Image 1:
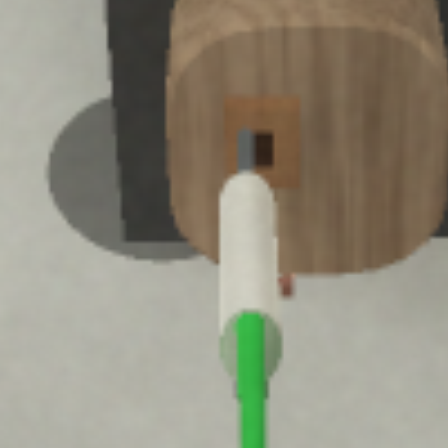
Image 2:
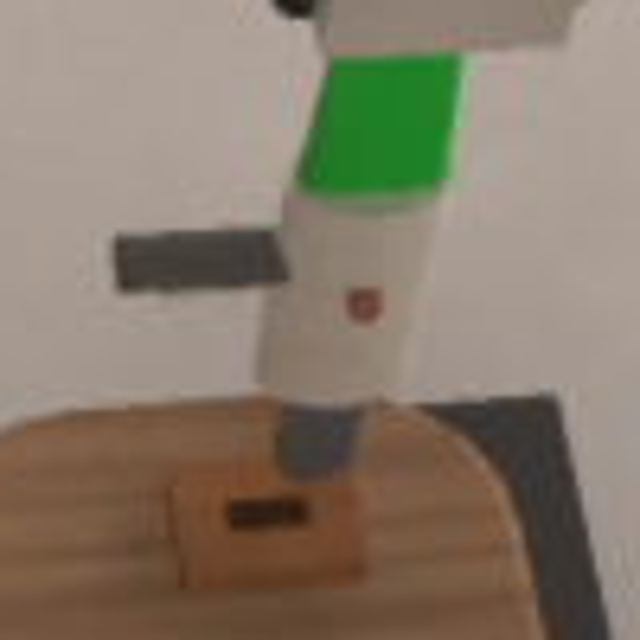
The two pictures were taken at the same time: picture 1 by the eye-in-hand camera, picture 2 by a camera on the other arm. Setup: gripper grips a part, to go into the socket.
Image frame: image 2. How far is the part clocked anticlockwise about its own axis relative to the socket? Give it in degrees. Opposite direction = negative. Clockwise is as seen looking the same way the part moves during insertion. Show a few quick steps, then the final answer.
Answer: Across its tip, its midline runs from x=289, y=476 to x=325, y=474
Matched to the socket, that would run from x=289, y=476 to x=325, y=474
So it's rolled about 0°
Answer: 0

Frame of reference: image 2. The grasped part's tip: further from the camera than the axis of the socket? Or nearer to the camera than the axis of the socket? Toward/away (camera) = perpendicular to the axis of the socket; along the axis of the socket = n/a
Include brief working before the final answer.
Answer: Image 2: tip at x=307, y=475, socket at x=267, y=513
Image 1: tip at x=244, y=136, socket at x=262, y=149
Let g be the gap along the axis, d the offset away from image 2's camera, and s the offset to the right in image 2
s ≈ 1.6 mm
In image 2 it looks 2.1 mm out along the axis: 0.55 g + 0.83 d - 0.01 s = 2.1
In image 1 it looks -1.1 mm out along the axis: 0.64 g - 0.19 d - 0.74 s = -1.1
Solving: g = 0.7 mm, d = 2.1 mm
Answer: Further

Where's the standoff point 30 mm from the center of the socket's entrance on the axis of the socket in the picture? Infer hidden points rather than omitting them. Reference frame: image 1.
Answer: x=265, y=434

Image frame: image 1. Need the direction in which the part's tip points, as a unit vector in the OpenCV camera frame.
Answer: [-0.03, -0.44, 0.90]

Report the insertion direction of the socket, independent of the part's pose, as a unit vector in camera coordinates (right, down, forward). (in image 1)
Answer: [-0.01, -0.47, 0.88]

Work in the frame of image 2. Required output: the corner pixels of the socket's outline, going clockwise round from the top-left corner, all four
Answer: x=222, y=501, x=307, y=494, x=312, y=525, x=227, y=532

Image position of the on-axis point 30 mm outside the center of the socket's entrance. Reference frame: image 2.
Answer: x=318, y=122

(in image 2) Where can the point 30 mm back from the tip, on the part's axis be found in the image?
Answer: x=389, y=91

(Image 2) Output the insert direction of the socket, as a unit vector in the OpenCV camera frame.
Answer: [-0.05, 0.55, 0.84]

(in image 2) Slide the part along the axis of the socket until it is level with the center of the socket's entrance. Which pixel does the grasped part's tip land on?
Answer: x=306, y=483

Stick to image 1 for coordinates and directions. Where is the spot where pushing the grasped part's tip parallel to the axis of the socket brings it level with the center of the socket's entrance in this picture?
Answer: x=245, y=131
